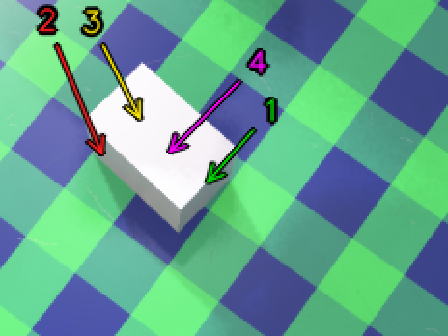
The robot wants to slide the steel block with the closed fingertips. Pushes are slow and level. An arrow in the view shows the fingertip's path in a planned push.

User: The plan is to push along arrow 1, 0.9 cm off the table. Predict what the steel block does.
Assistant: It slides, and turns clockwise by about 25° (seen from above).
